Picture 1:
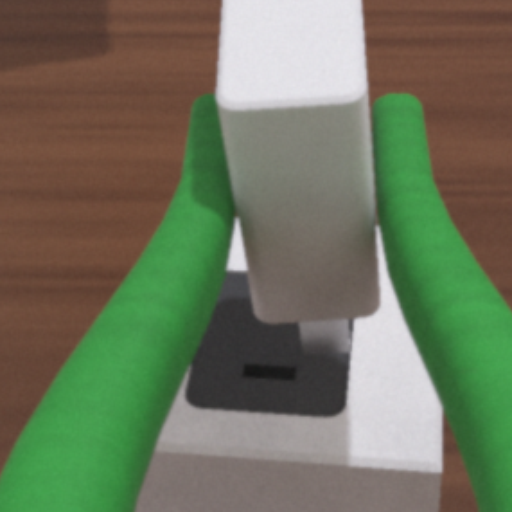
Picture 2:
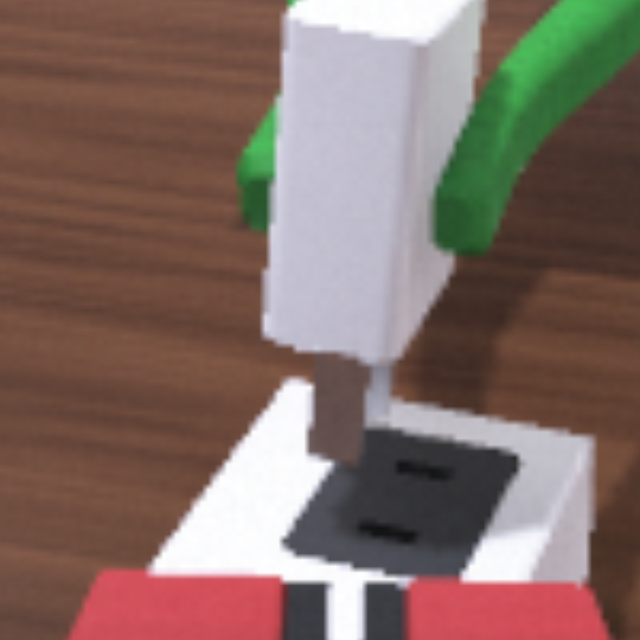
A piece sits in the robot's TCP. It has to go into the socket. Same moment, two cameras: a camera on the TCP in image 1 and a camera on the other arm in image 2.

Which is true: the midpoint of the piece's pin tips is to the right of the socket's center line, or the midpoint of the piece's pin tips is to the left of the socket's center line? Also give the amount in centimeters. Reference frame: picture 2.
left, 0.65 cm

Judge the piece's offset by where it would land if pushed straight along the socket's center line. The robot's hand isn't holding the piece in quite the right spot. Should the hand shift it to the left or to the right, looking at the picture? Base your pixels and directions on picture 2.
It should shift it to the right.
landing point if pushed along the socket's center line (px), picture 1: (326, 347)
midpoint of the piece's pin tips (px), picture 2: (348, 437)
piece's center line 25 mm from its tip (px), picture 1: (311, 187)
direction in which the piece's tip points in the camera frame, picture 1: [0.08, 0.76, 0.65]

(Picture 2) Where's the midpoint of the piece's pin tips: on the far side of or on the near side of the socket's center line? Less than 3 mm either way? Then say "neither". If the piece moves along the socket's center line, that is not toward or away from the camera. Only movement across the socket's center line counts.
far side

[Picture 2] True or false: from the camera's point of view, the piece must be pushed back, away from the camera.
False
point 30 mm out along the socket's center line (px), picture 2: (400, 285)

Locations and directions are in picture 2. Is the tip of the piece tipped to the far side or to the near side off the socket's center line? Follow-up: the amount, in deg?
near side, 8°
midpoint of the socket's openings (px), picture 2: (404, 500)
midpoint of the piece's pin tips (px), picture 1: (326, 311)

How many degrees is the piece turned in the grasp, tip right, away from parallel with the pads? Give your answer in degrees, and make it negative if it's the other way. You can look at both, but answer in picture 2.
-5
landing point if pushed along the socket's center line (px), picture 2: (350, 483)
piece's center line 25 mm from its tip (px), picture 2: (367, 242)

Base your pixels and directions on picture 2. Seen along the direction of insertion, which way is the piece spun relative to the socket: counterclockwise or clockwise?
It's spun counterclockwise.

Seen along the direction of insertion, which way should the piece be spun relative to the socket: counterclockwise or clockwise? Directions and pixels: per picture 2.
It should be spun clockwise.
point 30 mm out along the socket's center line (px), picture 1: (270, 169)
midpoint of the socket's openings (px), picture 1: (274, 338)
